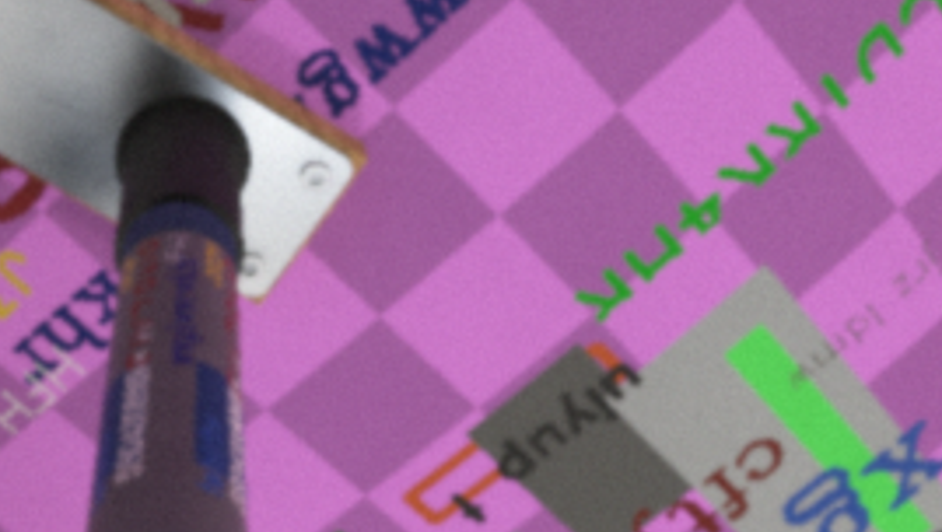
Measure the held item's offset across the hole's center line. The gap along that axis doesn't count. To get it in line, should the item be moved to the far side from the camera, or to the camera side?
To the far side from the camera, 4 mm.

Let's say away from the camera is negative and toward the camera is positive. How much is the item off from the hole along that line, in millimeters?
+4 mm
